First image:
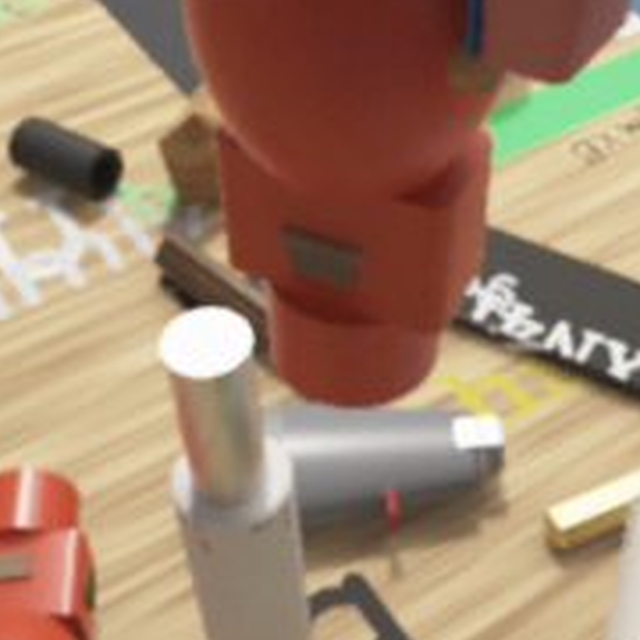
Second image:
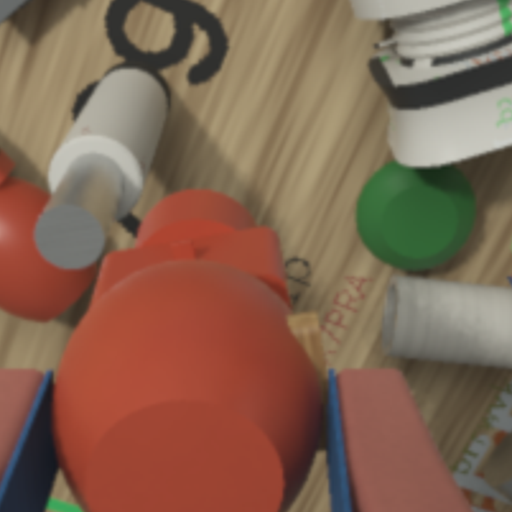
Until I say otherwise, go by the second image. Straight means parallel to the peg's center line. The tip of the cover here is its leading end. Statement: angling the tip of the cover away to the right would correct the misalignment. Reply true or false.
true
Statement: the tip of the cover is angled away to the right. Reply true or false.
false
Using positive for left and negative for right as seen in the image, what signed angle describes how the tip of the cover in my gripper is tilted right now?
1.6°
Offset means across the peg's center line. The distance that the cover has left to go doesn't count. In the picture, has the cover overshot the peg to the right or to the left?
It has overshot to the right.
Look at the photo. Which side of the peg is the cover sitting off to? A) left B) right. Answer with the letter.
B
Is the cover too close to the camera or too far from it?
Too close
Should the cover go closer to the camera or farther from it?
Farther
